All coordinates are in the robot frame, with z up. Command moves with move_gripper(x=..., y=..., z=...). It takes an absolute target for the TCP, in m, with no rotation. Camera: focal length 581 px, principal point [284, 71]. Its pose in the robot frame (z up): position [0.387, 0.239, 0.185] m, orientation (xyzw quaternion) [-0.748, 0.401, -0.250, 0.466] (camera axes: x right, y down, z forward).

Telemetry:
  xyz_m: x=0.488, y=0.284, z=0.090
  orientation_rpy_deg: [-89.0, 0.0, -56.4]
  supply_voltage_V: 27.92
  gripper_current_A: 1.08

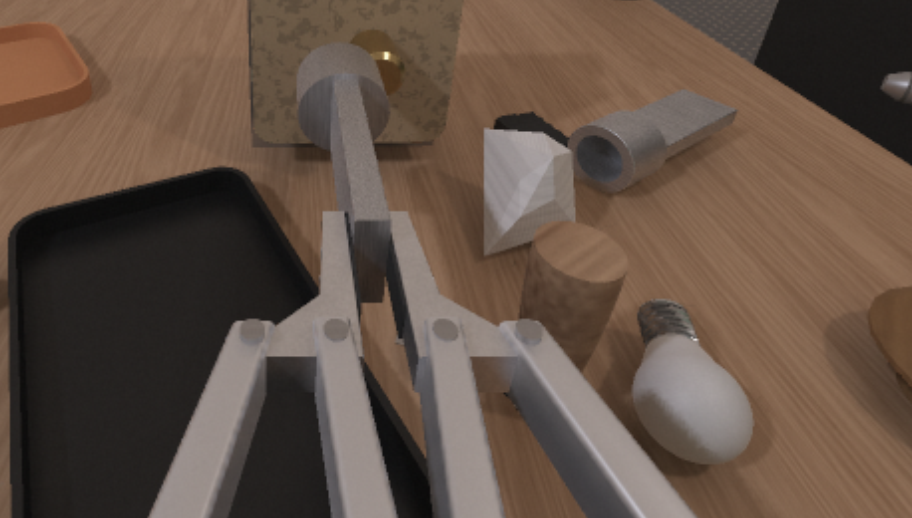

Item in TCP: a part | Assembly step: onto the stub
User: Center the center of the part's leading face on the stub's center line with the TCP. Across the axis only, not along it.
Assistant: move_gripper(x=0.497, y=0.271, z=0.089)
